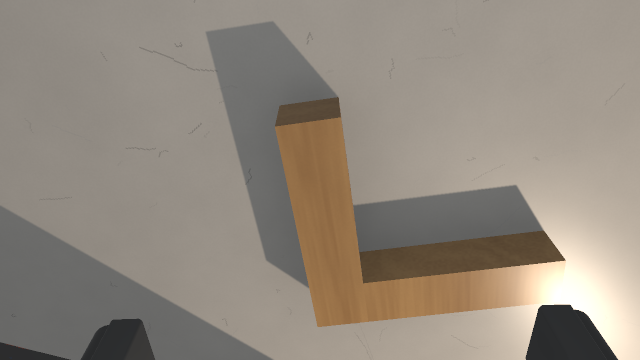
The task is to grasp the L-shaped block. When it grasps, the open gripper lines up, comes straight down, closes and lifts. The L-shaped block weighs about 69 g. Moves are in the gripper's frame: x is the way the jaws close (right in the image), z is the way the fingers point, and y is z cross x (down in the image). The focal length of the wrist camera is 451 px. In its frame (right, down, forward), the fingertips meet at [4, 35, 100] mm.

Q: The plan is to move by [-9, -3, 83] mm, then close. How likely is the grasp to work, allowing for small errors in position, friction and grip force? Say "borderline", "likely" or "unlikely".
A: unlikely

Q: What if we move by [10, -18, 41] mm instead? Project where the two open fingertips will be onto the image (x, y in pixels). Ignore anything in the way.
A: [217, 180] and [518, 168]
